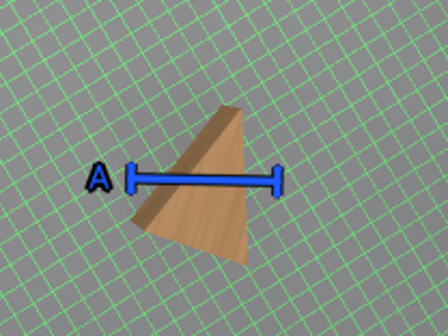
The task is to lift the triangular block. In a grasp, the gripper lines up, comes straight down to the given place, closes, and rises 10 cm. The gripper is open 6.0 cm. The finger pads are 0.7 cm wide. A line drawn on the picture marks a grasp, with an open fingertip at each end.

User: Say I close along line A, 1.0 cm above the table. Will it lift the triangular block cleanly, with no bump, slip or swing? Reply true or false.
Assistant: true
